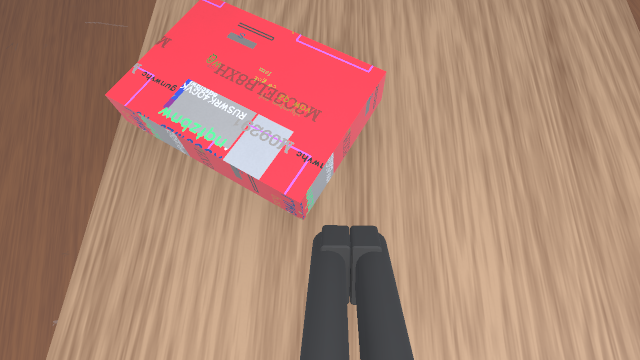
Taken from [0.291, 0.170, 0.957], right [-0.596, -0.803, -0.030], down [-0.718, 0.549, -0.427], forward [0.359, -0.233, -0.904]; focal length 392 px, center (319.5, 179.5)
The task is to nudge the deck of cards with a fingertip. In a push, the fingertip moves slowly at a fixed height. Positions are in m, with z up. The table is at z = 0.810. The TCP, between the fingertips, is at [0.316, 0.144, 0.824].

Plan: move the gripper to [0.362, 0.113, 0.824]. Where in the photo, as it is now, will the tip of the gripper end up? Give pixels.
[337, 116]

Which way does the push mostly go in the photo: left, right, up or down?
up

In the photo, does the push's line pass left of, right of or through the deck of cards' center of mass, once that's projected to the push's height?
Right of it

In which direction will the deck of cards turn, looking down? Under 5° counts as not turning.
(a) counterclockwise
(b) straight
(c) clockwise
a
